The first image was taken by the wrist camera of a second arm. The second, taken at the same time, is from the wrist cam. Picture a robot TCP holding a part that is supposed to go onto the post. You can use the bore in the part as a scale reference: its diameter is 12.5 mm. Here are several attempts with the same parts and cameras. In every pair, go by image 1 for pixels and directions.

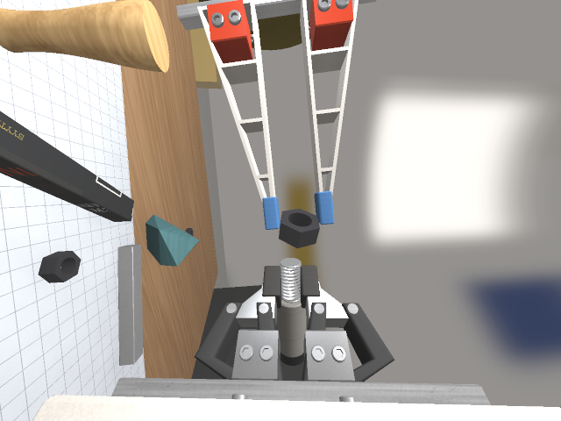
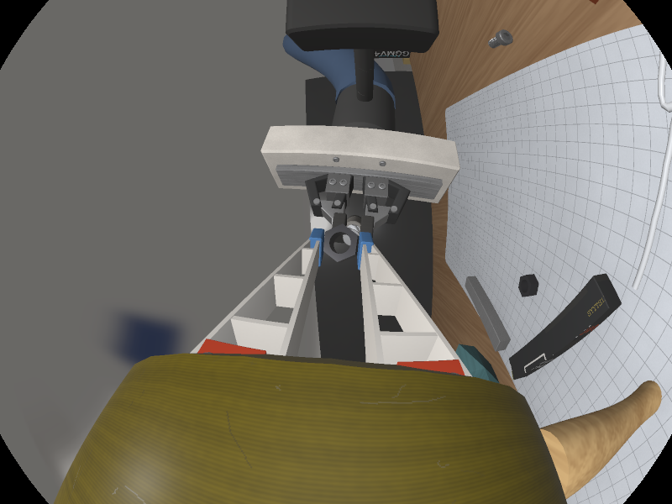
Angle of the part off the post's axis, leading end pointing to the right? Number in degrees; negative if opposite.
-10
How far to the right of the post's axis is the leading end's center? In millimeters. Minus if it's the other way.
4
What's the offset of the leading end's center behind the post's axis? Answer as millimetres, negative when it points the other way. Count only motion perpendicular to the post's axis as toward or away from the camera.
2

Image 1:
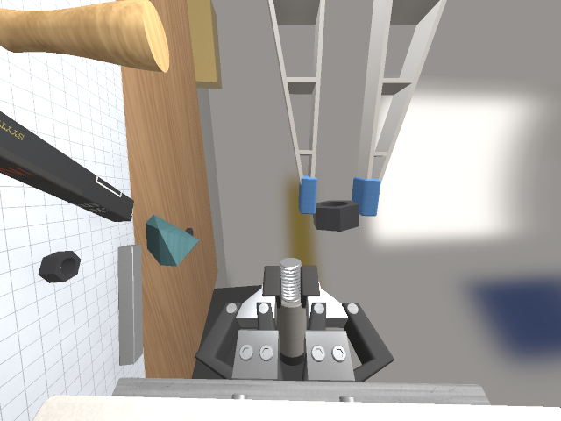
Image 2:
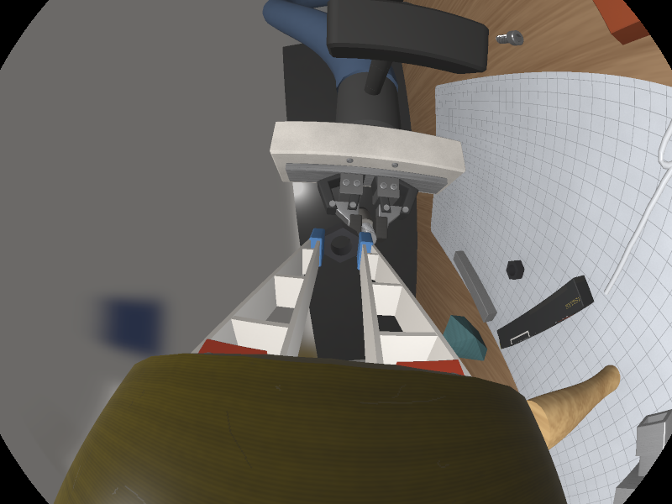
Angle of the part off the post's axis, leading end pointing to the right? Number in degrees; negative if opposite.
4
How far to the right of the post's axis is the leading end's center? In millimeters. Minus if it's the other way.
22
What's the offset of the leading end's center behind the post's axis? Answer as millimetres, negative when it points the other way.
-6

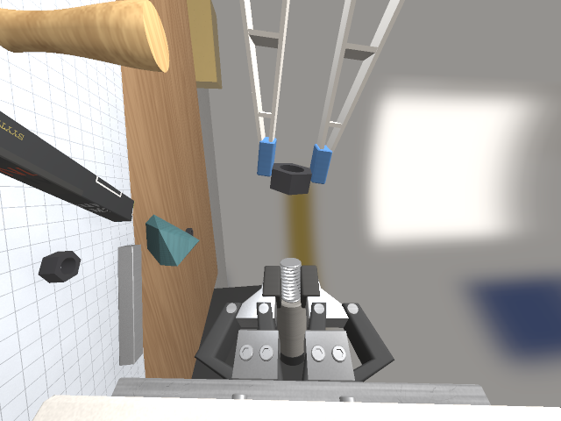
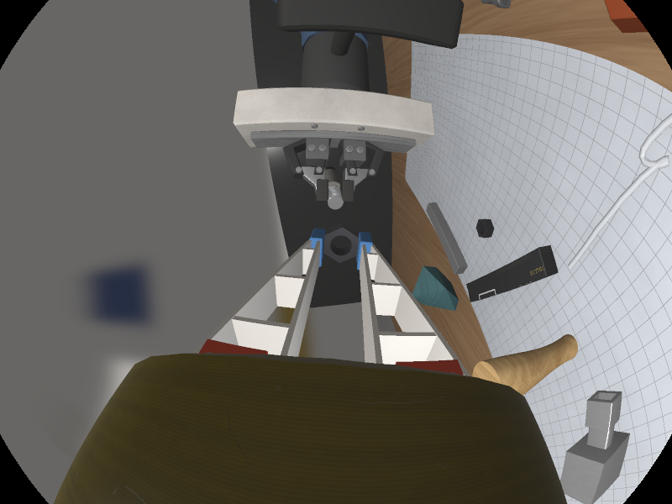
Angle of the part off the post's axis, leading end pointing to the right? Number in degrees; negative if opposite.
-9
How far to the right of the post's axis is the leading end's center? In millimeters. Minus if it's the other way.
0
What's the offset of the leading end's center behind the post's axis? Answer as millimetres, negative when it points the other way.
4
